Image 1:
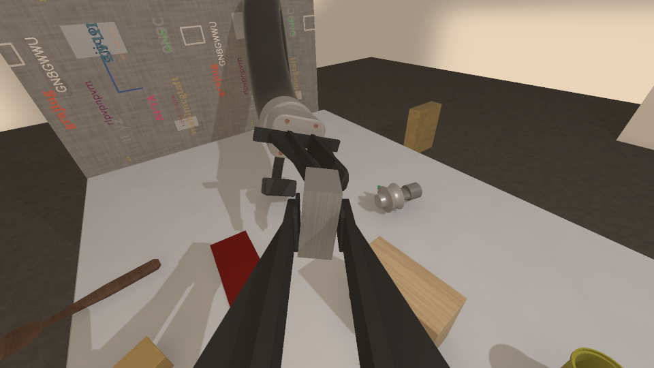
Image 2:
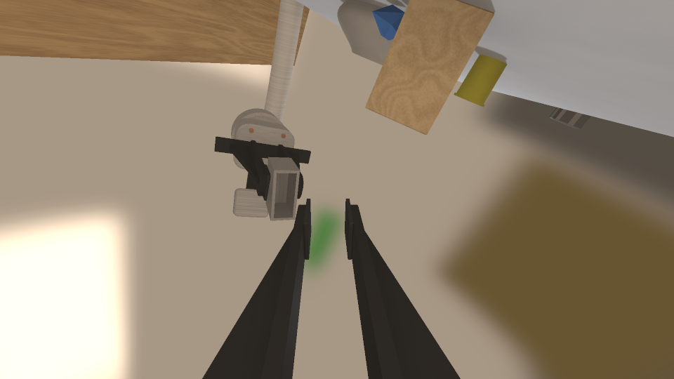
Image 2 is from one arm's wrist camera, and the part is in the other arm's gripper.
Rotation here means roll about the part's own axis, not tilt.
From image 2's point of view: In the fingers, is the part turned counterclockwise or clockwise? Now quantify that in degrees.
6° counterclockwise
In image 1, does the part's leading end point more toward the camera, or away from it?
away
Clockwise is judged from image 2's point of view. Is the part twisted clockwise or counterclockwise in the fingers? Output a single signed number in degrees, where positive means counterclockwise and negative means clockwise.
+6
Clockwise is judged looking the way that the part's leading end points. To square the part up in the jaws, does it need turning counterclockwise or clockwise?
counterclockwise
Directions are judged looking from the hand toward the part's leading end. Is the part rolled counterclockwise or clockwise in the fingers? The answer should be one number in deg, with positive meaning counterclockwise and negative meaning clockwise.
-6
